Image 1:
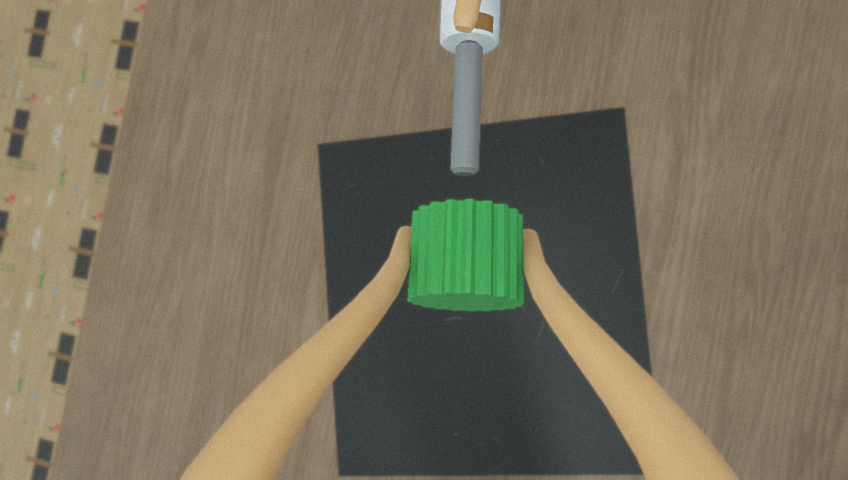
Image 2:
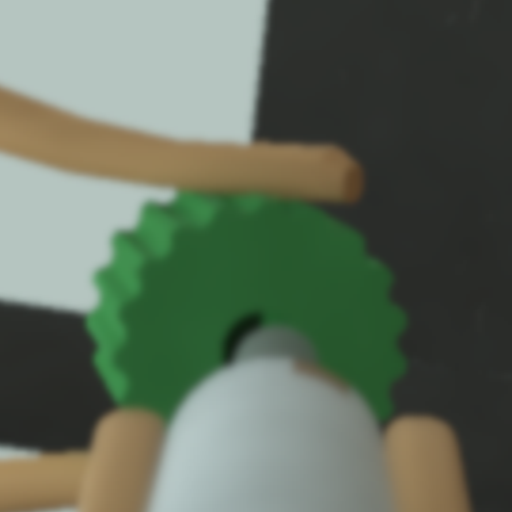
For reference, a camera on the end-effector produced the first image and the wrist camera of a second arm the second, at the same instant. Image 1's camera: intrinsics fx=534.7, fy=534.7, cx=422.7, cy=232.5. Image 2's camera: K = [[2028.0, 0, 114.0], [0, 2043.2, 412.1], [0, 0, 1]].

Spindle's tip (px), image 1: [464, 174]
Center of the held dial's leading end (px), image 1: [466, 217]
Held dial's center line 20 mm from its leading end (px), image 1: [464, 302]
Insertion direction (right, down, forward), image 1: [0.04, -1.00, 0.08]
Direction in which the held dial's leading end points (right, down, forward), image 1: [0.04, -0.96, 0.28]
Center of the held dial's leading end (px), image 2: [261, 351]
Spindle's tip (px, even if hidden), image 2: [277, 365]
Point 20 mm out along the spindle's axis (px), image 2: [278, 321]
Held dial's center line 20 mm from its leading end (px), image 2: [221, 312]
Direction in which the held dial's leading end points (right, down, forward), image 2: [0.12, 0.21, -0.97]
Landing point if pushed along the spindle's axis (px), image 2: [259, 376]
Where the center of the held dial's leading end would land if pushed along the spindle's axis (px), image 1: [468, 173]

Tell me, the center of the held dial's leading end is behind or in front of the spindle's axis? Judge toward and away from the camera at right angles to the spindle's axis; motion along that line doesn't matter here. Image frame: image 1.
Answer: In front

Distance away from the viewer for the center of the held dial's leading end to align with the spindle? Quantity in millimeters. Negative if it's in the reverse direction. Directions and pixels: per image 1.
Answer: +1.4

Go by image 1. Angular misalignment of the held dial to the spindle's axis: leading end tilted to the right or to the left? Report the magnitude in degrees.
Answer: Left, 1°

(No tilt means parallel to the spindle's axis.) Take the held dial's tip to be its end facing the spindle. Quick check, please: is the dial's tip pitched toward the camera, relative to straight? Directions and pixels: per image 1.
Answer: No

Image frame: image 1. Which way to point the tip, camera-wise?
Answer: Toward the camera.

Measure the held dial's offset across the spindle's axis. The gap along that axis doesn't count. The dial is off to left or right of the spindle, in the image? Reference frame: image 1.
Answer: Right

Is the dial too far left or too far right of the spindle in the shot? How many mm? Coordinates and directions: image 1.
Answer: Right, 0.9 mm
